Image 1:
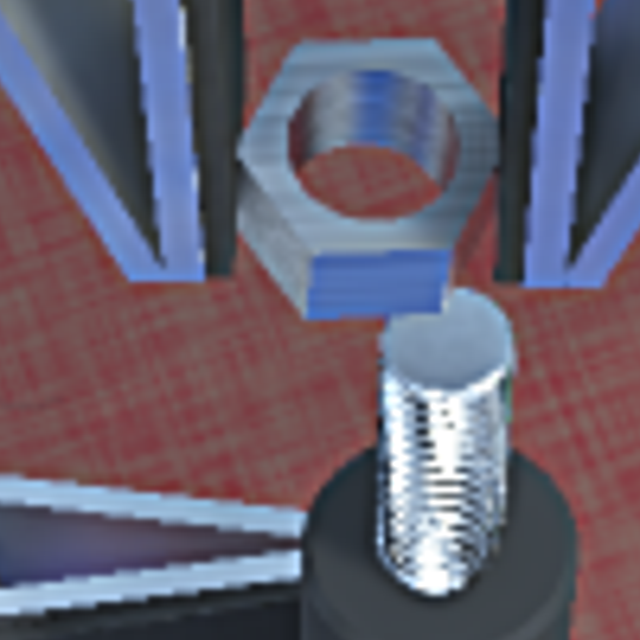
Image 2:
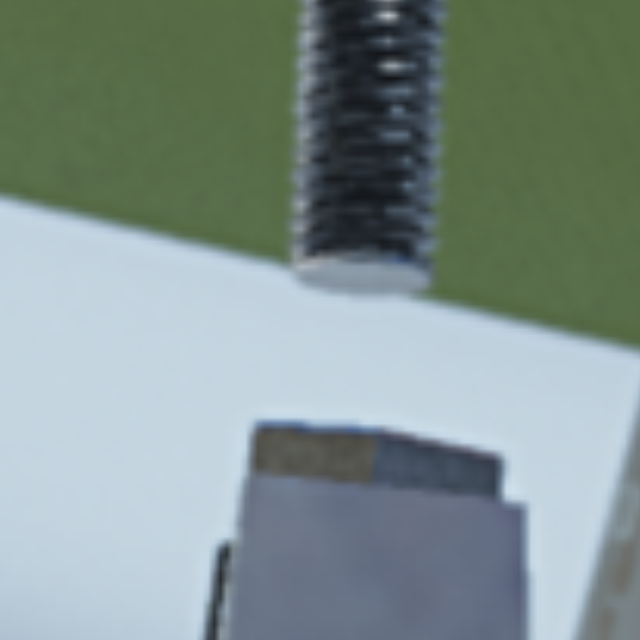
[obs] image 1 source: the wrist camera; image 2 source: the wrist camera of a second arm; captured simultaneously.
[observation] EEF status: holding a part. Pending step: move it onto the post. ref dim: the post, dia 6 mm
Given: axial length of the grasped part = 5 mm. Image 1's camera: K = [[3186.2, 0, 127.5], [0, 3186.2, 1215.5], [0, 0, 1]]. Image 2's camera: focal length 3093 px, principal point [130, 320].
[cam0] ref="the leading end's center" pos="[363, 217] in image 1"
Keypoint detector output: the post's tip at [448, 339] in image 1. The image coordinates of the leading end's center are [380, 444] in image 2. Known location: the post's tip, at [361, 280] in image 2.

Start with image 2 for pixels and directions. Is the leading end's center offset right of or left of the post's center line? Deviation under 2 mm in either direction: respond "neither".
neither
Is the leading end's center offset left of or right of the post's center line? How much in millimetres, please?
Right, 1.1 mm
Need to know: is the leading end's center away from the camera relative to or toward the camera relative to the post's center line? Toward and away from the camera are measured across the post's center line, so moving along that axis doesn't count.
Toward
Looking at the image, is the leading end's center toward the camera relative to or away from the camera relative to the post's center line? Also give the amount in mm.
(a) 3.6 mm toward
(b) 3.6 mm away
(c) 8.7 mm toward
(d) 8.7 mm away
a
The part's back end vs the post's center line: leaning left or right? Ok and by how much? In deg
Left, 5°
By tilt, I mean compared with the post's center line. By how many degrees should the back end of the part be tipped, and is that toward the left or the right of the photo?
5°, toward the right.
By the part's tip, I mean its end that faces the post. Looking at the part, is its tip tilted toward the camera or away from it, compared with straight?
toward
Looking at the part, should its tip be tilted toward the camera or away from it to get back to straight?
away
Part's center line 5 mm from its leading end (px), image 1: [373, 146]
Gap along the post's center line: 7.3 mm
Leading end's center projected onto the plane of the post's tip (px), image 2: [389, 258]
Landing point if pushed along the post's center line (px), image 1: [363, 324]
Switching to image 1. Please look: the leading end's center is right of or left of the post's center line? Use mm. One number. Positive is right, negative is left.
-3.7
